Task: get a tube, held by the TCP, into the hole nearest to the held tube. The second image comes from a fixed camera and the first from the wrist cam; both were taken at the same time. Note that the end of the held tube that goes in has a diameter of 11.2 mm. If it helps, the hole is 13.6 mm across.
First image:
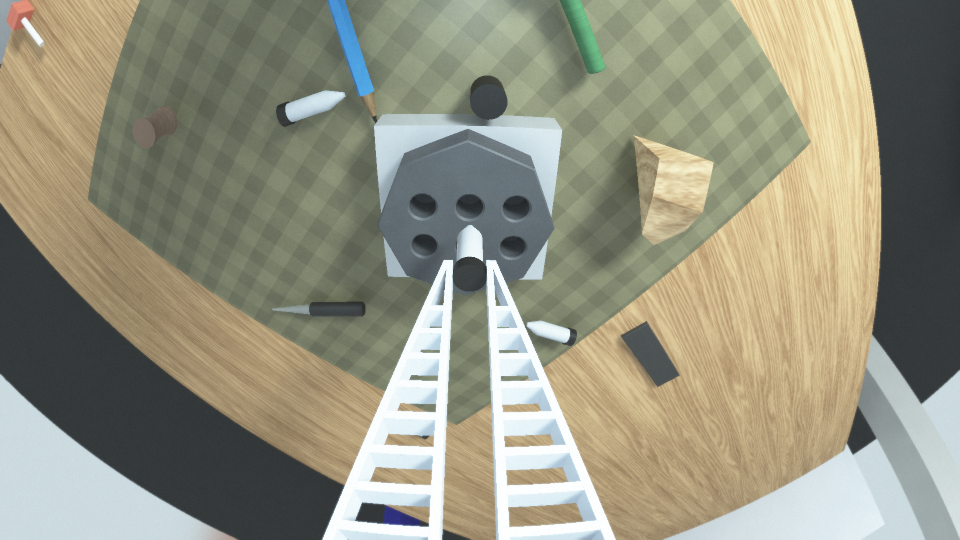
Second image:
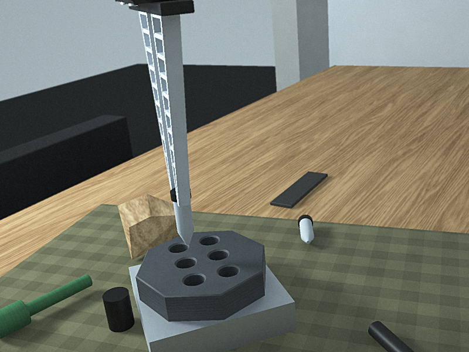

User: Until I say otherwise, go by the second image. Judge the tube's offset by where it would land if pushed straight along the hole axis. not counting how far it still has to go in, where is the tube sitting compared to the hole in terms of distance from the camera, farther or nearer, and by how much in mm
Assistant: farther, 0.9 mm
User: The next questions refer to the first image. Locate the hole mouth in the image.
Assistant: (469, 207)
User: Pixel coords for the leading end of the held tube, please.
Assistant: (469, 227)
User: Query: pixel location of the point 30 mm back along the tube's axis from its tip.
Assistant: (469, 264)
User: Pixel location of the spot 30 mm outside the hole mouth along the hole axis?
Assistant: (469, 240)
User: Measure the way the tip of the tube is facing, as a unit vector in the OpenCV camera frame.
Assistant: [-0.01, -0.56, 0.83]
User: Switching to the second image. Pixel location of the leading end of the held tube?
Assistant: (187, 243)
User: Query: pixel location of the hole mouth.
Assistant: (185, 262)
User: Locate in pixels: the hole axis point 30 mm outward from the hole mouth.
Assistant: (180, 223)
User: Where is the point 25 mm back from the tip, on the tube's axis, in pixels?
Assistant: (183, 210)
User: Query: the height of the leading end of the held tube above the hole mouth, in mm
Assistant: 13.5 mm
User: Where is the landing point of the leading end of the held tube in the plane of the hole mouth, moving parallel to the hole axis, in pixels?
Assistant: (190, 261)
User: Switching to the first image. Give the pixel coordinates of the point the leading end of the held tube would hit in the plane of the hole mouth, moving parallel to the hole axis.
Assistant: (470, 213)
